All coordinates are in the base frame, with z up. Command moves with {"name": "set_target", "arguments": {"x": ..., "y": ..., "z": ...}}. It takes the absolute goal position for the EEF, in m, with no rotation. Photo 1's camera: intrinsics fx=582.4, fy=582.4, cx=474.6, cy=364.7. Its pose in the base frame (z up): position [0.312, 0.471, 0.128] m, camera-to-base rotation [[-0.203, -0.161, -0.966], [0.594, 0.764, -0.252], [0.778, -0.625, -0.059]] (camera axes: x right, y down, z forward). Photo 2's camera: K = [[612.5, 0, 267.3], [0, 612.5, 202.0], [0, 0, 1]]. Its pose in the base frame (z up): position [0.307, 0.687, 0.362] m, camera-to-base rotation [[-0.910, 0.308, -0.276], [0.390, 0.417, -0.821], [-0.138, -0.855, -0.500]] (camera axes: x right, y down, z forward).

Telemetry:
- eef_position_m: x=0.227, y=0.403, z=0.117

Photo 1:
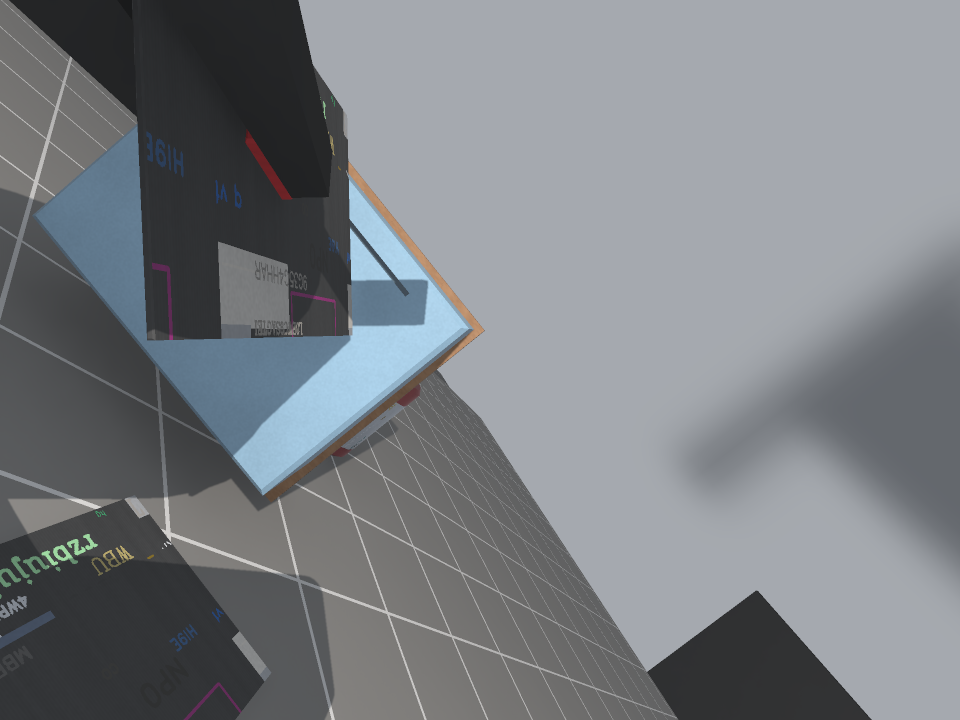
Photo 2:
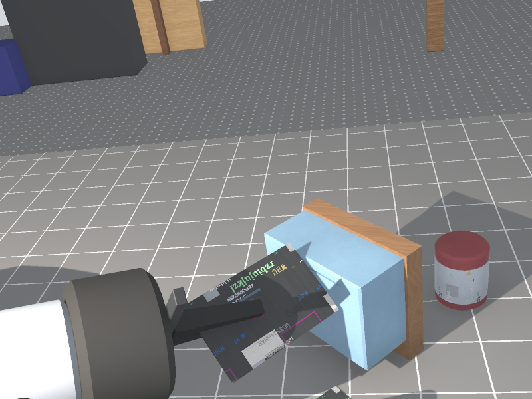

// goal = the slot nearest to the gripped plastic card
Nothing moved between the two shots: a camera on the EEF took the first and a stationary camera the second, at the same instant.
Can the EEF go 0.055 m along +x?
{"name": "set_target", "arguments": {"x": 0.282, "y": 0.403, "z": 0.117}}
